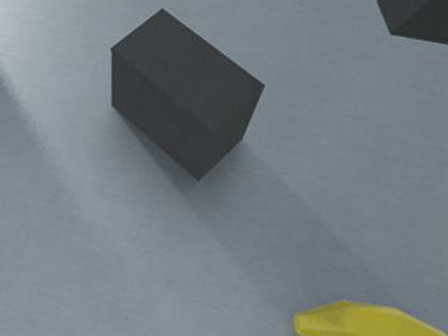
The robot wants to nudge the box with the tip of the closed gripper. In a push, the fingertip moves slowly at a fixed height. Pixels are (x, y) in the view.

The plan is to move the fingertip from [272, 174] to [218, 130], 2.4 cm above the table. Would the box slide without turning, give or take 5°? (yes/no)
yes
